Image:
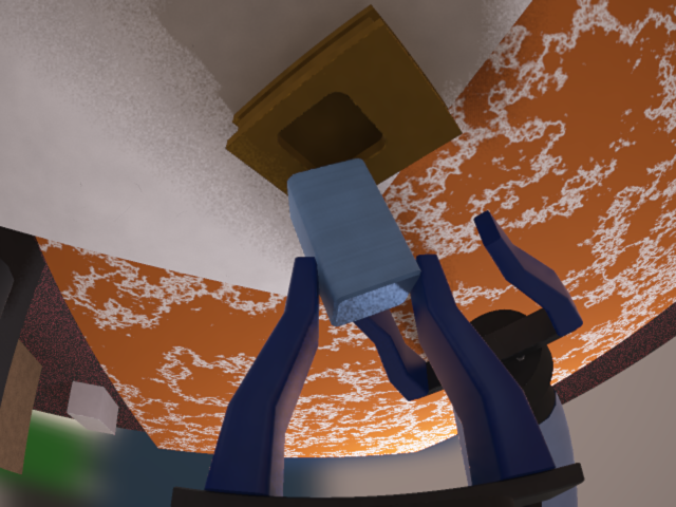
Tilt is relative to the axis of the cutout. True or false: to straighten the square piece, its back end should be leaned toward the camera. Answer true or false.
true

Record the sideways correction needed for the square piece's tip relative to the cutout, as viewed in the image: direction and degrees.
Right, 15.7°

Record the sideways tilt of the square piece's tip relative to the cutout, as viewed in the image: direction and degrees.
Left, 15.7°

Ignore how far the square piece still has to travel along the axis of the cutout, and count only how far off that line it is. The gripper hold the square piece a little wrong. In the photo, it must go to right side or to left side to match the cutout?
Right side

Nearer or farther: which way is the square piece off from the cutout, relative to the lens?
Farther
